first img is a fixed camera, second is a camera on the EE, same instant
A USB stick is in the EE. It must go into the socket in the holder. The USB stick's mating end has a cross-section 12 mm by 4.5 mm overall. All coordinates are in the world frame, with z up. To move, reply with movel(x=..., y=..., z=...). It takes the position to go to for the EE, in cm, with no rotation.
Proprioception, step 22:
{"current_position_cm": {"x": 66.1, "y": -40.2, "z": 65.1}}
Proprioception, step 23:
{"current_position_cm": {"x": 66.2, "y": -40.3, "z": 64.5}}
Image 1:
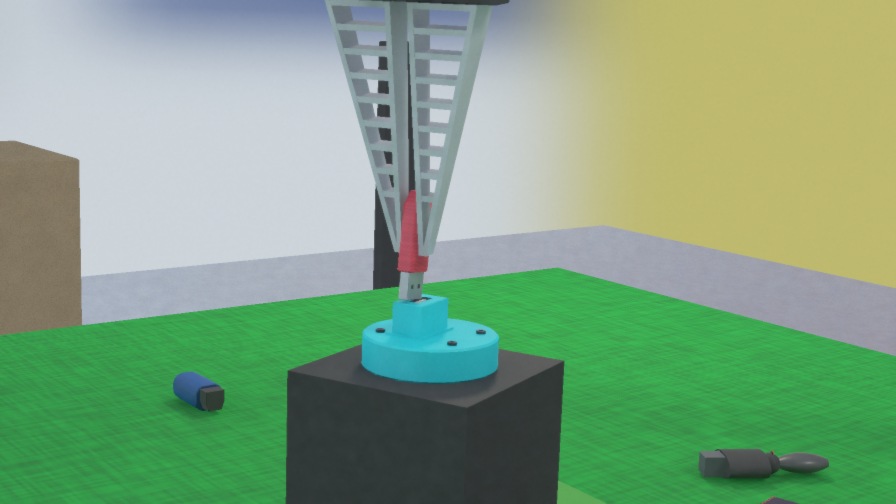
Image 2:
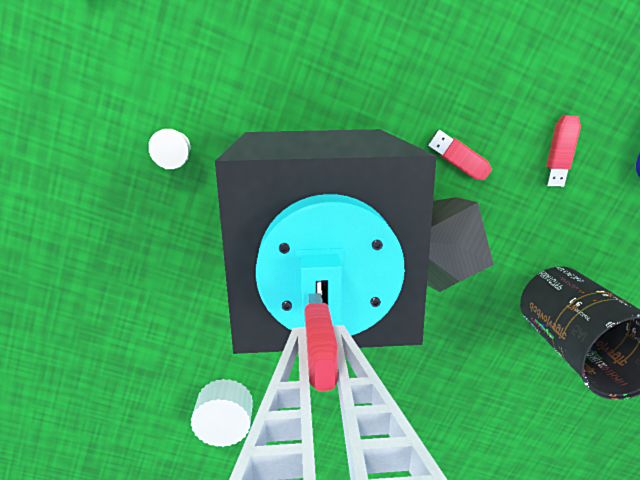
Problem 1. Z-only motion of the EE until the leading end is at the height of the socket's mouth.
movel(x=66.2, y=-40.3, z=64.4)

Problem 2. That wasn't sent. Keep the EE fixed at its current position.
movel(x=66.2, y=-40.3, z=64.5)

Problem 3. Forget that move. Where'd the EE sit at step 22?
{"x": 66.1, "y": -40.2, "z": 65.1}
